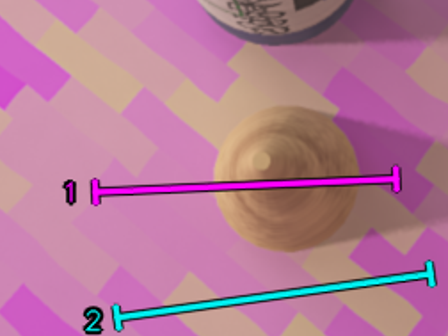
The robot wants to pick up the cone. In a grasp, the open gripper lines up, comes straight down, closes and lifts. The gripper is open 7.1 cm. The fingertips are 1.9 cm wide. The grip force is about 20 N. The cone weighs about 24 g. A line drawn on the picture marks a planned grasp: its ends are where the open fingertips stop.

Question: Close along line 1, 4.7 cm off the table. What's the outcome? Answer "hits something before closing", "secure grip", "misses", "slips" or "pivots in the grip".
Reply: secure grip
